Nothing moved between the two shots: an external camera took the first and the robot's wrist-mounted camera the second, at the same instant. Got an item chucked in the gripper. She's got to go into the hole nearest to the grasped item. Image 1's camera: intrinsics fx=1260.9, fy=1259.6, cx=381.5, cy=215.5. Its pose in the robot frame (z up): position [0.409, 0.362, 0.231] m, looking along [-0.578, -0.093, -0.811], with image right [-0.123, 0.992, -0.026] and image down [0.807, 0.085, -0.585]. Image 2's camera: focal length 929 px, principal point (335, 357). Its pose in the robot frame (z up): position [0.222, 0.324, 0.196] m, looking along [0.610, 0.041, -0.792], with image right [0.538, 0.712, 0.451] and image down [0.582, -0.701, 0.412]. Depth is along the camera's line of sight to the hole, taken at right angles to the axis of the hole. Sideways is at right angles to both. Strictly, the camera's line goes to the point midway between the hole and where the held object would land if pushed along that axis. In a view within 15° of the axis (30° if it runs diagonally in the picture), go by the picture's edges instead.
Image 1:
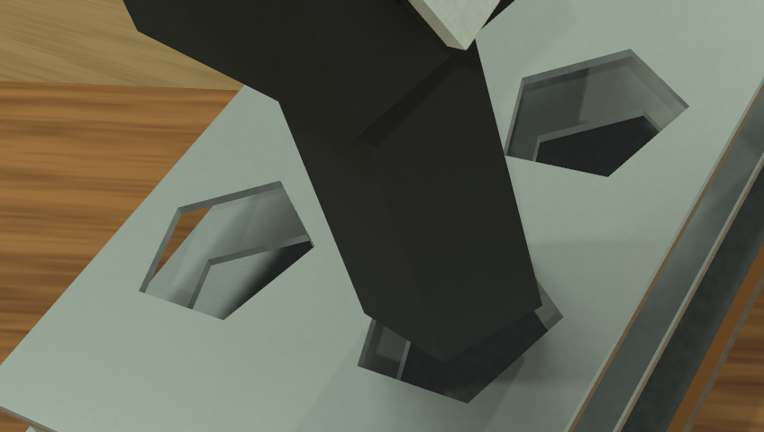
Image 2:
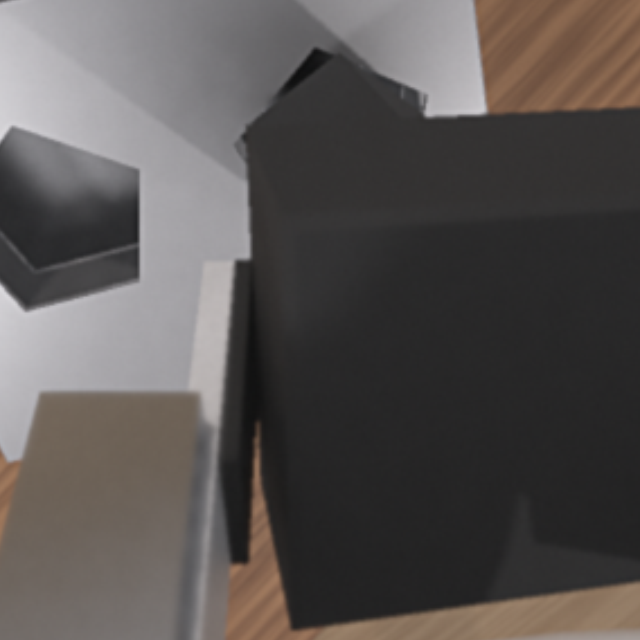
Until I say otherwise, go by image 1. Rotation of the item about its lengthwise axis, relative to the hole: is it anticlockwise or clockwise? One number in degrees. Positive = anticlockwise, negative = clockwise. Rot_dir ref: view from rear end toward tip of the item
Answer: -13
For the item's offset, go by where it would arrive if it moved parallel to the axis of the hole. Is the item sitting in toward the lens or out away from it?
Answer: out
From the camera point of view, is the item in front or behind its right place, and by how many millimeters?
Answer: Behind, 1.7 mm
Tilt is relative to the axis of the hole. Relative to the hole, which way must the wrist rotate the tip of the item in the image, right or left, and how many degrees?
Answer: Right, 2 degrees
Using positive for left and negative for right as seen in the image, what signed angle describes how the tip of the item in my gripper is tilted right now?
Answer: 2°
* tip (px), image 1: (454, 286)
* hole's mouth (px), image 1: (455, 315)
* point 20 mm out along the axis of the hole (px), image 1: (423, 235)
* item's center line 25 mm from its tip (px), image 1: (420, 179)
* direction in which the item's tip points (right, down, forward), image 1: [0.25, 0.69, 0.68]
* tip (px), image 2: (338, 146)
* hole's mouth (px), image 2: (337, 150)
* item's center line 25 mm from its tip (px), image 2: (372, 196)
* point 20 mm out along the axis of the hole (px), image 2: (358, 191)
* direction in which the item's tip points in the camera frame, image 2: [-0.19, -0.49, 0.85]
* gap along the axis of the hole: 4.7 mm
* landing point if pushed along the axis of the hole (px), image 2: (334, 137)
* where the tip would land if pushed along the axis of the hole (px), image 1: (461, 305)
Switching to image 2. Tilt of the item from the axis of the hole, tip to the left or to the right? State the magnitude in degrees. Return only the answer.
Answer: 2° left
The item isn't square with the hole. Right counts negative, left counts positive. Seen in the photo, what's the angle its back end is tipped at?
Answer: -2°
